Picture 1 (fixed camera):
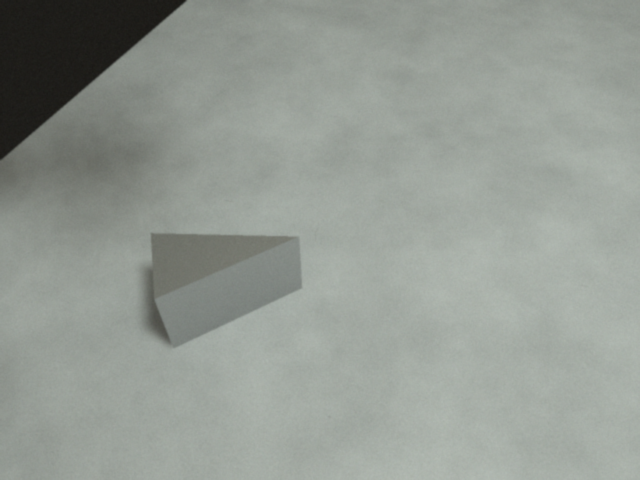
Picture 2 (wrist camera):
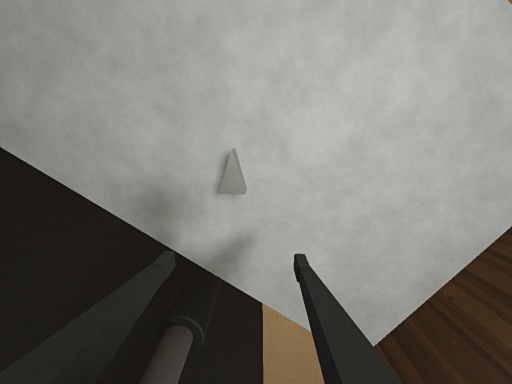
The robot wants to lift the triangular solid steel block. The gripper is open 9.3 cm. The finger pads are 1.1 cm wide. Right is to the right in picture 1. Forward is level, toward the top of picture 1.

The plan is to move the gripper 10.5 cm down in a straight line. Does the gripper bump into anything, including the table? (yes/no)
no
